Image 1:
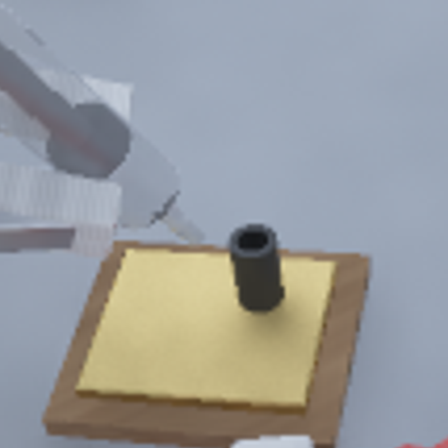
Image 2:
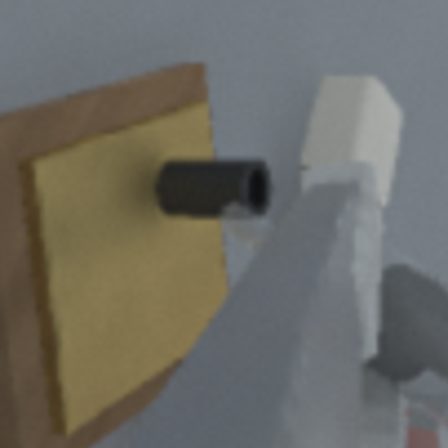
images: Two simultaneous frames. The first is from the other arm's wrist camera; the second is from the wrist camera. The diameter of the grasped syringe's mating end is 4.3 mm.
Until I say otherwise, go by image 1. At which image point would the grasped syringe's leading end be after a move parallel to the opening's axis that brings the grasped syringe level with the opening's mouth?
[198, 242]
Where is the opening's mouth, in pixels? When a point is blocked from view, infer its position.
[252, 240]
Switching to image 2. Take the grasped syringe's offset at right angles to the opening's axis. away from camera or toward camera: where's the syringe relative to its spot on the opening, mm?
toward camera, 8.9 mm
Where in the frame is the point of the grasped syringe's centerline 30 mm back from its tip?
[383, 312]
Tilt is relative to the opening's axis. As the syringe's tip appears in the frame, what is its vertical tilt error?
Tip tilted up
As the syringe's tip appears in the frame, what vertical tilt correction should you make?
Tip tilted down
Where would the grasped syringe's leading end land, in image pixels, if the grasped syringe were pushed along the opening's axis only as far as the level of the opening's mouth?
[224, 216]
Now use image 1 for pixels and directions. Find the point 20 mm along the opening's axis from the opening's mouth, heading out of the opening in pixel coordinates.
[239, 154]
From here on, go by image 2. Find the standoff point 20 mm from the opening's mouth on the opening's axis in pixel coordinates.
[384, 190]
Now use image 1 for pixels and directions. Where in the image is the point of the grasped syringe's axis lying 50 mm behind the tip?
[23, 86]
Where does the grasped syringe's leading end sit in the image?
[197, 238]
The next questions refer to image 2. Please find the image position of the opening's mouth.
[257, 188]
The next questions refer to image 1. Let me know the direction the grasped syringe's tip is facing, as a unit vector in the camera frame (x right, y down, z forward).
[0.45, 0.43, 0.78]
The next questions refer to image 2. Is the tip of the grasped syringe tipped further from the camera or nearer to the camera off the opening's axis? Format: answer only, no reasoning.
further
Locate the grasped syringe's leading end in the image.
[230, 216]
